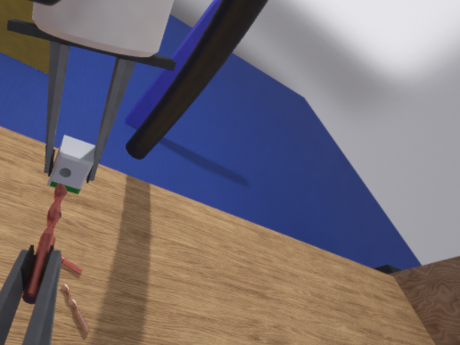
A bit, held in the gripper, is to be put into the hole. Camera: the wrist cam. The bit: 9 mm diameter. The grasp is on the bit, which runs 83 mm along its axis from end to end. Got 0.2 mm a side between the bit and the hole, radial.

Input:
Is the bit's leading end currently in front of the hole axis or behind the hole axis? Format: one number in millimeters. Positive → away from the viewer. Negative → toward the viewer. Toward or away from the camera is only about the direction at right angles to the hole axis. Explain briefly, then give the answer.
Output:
Leading end at (62, 187), hole at (65, 172)
Gap along the axis ≈ 16.1 mm
Pushed straight in, it lands at (65, 172)
Its miss has a component of 0.1 px away from the viewer
Scale that way ≈ 0.98 px/mm
Offset = 0.1 / 0.98 = 0.1 mm
Answer: 0.1

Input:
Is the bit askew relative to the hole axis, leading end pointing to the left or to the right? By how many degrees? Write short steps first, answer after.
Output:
Leading end at (62, 187)
50 mm back along its center line: (46, 243)
If it were straight, that would be at (49, 246)
The difference has a component of 3.5 px to the left
At about 1.76 px/mm, that's 3.5 / 1.76 = 2.0 mm
Its back end leans asin(2.0 / 50) = 2° that way, so its leading end points to the right
Answer: 2° right

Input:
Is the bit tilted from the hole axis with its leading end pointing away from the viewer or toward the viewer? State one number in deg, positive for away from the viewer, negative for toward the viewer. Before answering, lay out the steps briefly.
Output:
If it were straight, the bit would be seen about 44° from end-on
It's seen about 42° from end-on
Its back end leans 44 - 42 = 2° toward the viewer, so its leading end points away from the viewer
Answer: 2
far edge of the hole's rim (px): (64, 177)
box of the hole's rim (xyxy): [59, 168, 71, 177]
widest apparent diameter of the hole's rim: 12 px
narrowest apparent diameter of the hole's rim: 9 px
